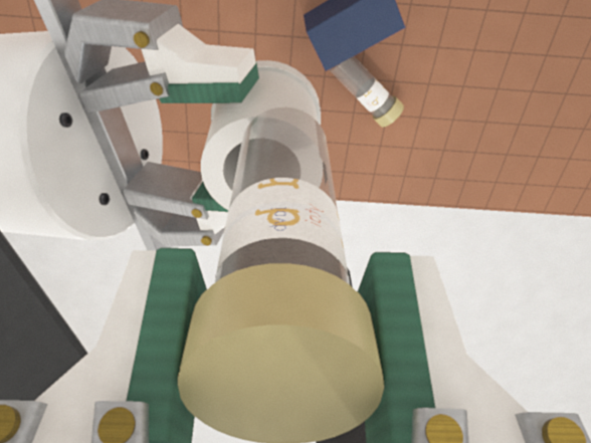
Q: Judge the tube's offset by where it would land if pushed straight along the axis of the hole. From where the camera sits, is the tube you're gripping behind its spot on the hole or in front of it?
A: In front
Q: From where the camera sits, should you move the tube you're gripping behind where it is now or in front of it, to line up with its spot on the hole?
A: Behind
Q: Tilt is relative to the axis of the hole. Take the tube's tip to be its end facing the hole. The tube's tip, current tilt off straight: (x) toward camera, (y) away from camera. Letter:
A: y
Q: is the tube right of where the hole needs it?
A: yes
